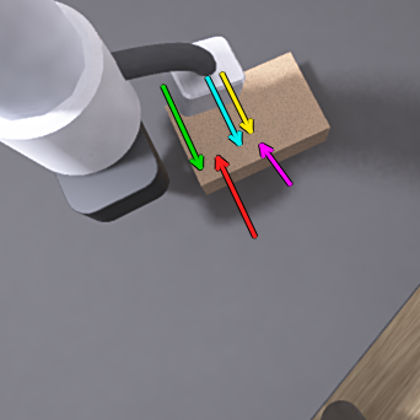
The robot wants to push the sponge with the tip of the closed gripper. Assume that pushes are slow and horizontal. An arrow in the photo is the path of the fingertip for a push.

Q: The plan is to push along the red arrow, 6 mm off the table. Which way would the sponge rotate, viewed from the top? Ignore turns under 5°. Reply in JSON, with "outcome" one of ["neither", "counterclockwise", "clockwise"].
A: {"outcome": "clockwise"}
